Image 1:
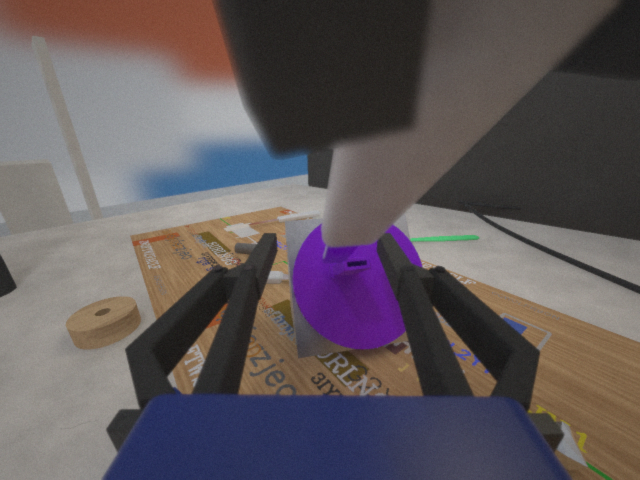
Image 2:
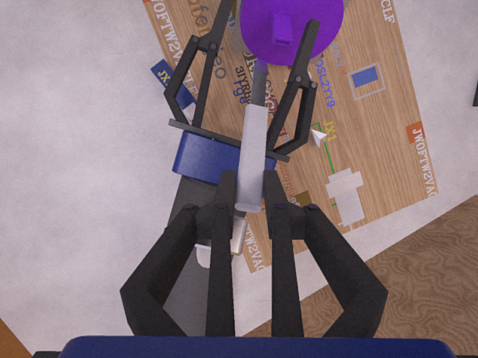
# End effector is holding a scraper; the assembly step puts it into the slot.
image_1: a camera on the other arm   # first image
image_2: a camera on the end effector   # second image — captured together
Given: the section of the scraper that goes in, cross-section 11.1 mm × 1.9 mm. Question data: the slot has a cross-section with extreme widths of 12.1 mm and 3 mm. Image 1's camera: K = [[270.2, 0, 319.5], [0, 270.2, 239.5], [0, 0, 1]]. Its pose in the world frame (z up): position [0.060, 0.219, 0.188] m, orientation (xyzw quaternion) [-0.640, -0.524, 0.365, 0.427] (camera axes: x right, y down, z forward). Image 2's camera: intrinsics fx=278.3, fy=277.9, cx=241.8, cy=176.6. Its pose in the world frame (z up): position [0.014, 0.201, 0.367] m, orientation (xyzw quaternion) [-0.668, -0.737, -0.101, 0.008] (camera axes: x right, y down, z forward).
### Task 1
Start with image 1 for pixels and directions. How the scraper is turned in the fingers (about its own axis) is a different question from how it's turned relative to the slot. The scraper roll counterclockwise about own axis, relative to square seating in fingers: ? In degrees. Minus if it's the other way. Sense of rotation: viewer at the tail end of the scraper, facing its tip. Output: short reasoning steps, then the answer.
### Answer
Across its tip, its midline runs from (325, 262) to (340, 261)
Square in the fingers, that would run from (326, 264) to (339, 260)
So it's rolled about 14° clockwise
So: -14
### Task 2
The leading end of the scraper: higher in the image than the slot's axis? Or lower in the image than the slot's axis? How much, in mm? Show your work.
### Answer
Tip at (332, 262), slot at (357, 263)
Gap along the axis ≈ 26.0 mm
Pushed straight in, it lands at (324, 268)
Its miss has a component of 5.7 px toward the bottom of the picture
Scale that way ≈ 1.7 px/mm
Offset = 5.7 / 1.7 = 3.4 mm
So: 3.4 mm lower
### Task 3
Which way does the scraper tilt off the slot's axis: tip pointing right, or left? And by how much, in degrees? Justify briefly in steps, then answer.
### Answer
Tip at (332, 262)
50 mm back along its center line: (347, 235)
If it were straight, that would be at (363, 239)
The difference has a component of 15.5 px left
At about 3.15 px/mm, that's 15.5 / 3.15 = 4.9 mm
Its tail end leans asin(4.9 / 50) = 6° that way, so its tip points right
So: 6 deg right
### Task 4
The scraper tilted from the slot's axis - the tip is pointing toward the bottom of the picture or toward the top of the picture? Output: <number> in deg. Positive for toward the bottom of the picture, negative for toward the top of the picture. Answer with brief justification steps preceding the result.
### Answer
Tip at (332, 262)
50 mm back along its center line: (347, 235)
If it were straight, that would be at (363, 239)
The difference has a component of 3.2 px toward the top of the picture
At about 3.15 px/mm, that's 3.2 / 3.15 = 1.0 mm
Its tail end leans asin(1.0 / 50) = 1° that way, so its tip points toward the bottom of the picture
So: 1
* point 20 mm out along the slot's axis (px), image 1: (367, 258)
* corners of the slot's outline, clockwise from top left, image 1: (346, 262), (366, 260), (367, 265), (347, 267)
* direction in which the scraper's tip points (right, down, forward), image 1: [-0.04, 0.24, 0.97]
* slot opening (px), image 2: (282, 42)
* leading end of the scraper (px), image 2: (261, 60)
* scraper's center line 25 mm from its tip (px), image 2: (259, 81)
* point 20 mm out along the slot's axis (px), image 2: (284, 58)
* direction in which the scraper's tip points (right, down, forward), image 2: [0.09, -0.87, 0.49]
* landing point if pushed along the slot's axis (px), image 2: (260, 39)
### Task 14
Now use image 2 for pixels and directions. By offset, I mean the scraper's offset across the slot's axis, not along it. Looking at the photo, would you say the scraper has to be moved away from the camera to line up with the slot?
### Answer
Yes
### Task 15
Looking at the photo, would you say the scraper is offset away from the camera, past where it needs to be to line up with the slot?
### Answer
No
